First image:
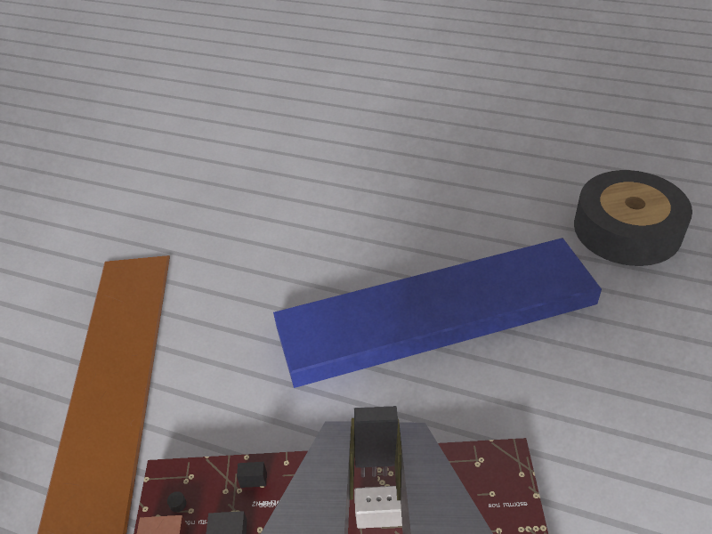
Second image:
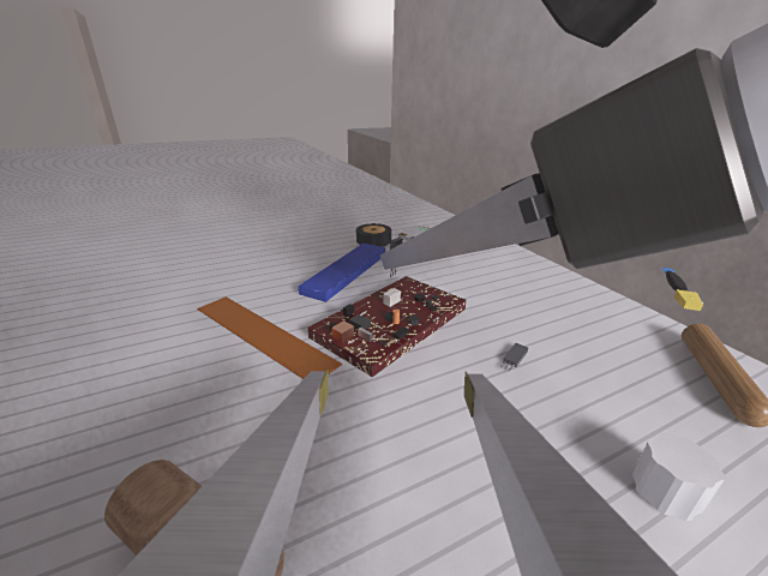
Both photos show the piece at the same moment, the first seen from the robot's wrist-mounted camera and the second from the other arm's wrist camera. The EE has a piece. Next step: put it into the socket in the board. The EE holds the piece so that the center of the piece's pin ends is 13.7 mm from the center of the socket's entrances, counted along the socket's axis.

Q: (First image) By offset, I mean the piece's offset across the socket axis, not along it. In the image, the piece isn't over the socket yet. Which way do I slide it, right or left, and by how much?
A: Right, 0.7 mm
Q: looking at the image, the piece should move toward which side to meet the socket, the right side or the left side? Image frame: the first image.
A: the right side
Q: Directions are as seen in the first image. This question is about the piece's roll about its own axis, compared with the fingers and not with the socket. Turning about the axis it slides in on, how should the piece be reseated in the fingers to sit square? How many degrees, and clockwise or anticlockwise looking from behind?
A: 3.9 degrees clockwise
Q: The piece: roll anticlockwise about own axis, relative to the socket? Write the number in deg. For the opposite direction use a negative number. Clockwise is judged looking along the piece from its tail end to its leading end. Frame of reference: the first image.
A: 0.8
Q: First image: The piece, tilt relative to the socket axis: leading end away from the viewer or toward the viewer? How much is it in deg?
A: away, 3.0°
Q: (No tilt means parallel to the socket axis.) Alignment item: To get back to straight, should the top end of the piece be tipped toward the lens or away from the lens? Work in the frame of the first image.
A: The top end should be tipped 3.0° away from the lens.
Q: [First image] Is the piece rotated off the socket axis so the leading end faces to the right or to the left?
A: left
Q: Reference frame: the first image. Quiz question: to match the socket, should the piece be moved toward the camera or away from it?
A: Away from it
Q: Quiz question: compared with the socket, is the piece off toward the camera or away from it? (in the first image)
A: Toward it
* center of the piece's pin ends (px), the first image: (374, 474)
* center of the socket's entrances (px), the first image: (378, 498)
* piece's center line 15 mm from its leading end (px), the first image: (374, 443)
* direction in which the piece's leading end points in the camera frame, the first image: [0.01, 0.66, 0.75]
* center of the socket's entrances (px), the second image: (392, 292)
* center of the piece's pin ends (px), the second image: (393, 275)
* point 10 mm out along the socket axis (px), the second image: (392, 279)
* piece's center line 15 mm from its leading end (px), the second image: (395, 256)
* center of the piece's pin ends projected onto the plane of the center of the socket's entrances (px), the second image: (392, 292)
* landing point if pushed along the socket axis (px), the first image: (376, 502)
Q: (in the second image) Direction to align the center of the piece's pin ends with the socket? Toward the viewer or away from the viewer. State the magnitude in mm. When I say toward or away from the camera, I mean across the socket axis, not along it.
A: away, 1.2 mm
